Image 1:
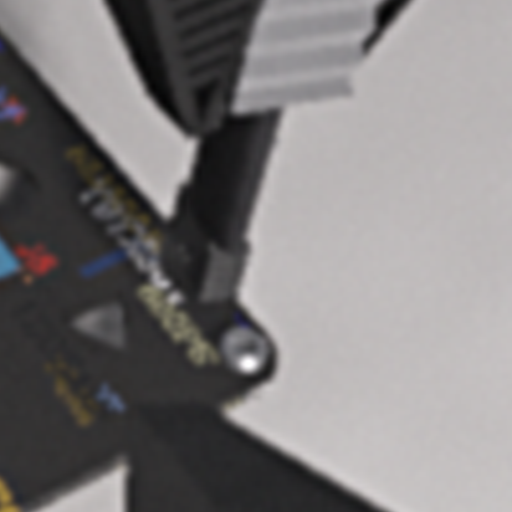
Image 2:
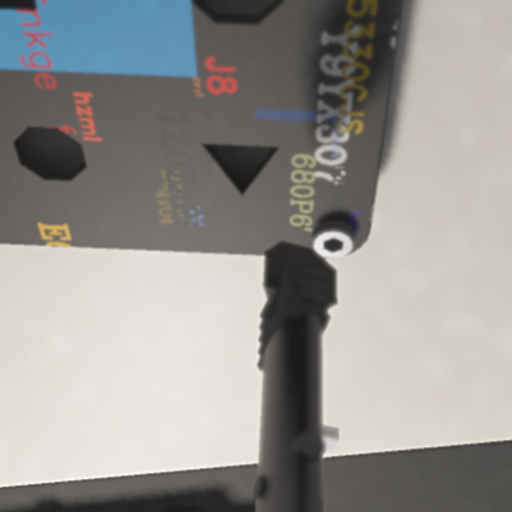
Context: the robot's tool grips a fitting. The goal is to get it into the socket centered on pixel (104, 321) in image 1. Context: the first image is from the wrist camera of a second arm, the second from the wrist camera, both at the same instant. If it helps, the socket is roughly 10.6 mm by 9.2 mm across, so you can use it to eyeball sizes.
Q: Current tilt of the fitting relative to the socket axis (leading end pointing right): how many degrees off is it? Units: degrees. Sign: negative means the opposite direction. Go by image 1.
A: 1

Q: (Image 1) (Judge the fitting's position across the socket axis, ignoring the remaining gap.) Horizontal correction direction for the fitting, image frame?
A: left

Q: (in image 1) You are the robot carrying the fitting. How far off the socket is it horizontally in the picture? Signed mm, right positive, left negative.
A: +10.5 mm

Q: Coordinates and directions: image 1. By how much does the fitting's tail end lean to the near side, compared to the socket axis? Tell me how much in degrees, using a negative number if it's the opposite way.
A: -2

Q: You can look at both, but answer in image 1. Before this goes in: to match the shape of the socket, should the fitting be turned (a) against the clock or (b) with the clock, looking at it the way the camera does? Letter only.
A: a
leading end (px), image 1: (193, 296)
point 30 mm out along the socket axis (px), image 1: (136, 181)
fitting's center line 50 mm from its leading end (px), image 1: (267, 19)
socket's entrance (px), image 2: (241, 162)
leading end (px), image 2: (294, 251)
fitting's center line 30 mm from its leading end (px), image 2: (289, 438)
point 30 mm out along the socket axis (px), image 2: (221, 339)
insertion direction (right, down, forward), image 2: [0.05, -0.82, 0.57]
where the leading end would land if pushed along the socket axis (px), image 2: (297, 203)
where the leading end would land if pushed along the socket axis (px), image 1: (181, 335)
